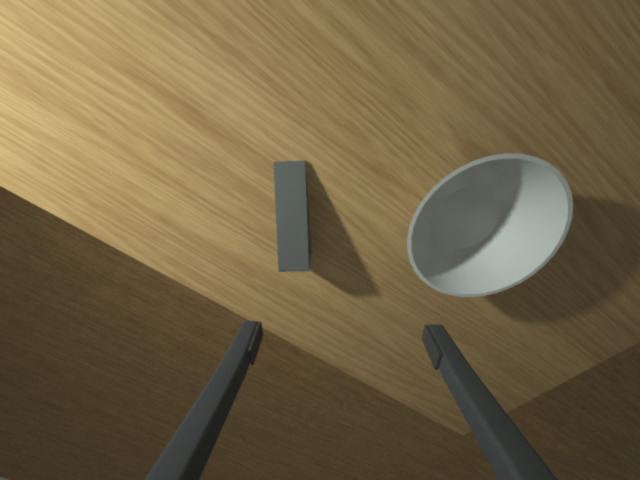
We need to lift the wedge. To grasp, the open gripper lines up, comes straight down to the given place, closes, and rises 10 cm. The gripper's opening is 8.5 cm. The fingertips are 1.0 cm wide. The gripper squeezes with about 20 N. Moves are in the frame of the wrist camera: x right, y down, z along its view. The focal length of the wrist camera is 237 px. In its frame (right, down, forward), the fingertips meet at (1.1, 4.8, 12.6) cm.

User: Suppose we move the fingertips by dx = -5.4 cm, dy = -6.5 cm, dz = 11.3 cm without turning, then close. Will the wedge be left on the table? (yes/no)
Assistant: no
